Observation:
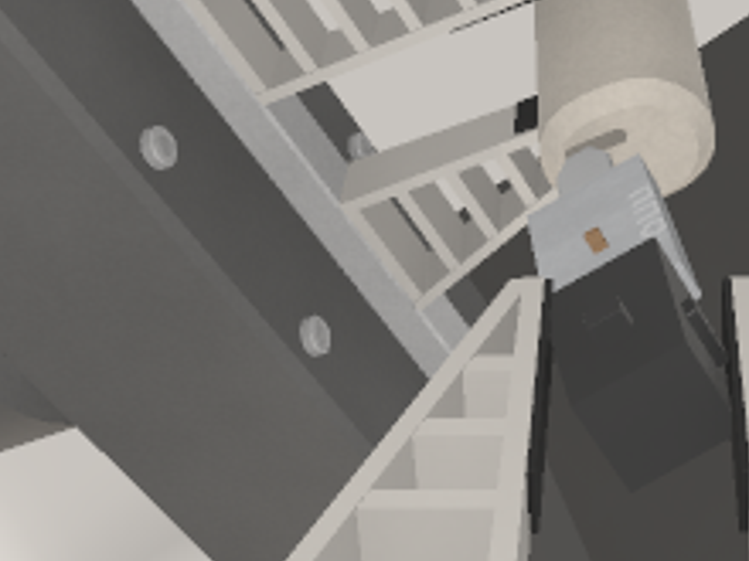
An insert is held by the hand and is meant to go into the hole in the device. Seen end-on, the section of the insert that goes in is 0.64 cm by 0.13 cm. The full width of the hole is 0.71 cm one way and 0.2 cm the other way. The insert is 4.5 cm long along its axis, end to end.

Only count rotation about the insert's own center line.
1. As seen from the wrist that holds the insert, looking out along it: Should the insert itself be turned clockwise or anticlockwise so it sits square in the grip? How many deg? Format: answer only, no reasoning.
clockwise, 28°

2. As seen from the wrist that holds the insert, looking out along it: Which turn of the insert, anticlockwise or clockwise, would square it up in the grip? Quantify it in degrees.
clockwise, 28°

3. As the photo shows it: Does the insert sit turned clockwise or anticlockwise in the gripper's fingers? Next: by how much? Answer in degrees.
anticlockwise, 28°
